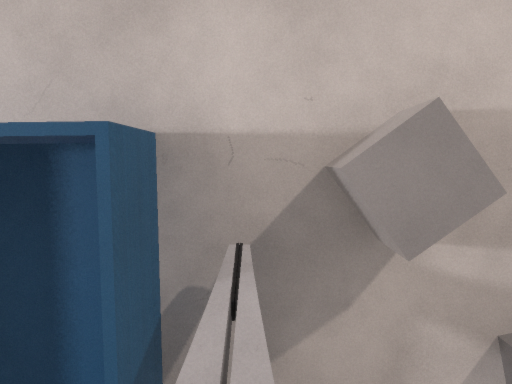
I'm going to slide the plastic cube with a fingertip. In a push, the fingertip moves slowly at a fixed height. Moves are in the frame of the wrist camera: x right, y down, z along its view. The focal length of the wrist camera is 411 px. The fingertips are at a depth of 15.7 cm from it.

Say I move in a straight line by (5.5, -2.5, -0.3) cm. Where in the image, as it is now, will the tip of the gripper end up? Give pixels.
(385, 185)

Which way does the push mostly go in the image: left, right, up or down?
right

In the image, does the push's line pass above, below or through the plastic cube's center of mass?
Through it

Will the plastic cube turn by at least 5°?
No

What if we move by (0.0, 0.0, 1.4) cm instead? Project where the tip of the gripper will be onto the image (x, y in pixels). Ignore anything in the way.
(241, 247)

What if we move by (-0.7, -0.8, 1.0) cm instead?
(223, 227)
